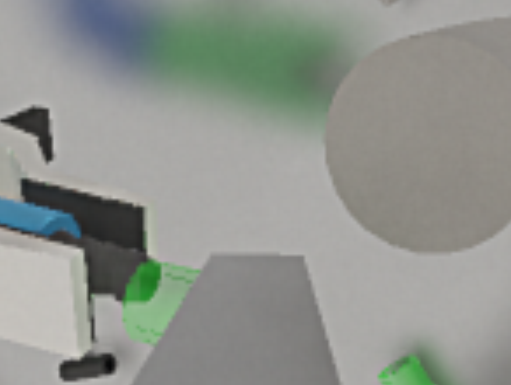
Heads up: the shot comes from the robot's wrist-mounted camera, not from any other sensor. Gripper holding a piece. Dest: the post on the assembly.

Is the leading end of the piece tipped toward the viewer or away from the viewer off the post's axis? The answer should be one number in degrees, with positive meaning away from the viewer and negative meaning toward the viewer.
2.3

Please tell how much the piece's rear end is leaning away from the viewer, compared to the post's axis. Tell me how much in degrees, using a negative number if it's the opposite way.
-2.3

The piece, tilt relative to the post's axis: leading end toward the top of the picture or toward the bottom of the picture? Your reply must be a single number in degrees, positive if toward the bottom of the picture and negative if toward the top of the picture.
2.2

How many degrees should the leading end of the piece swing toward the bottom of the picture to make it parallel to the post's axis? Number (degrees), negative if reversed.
-2.2

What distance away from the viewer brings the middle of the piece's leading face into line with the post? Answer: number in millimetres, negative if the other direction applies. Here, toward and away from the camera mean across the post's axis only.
0.5

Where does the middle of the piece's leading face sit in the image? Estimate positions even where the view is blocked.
(145, 300)

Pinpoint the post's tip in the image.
(149, 281)

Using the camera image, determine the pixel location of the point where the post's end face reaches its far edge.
(159, 284)

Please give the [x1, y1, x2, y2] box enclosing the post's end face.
[137, 260, 160, 302]

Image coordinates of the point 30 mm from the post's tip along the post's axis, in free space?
(285, 318)

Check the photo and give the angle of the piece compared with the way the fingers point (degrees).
66.8

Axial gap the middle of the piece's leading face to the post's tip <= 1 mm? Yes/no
yes

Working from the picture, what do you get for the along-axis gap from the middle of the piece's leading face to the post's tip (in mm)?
0.6

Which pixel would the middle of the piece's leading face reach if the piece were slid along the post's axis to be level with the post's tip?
(142, 299)
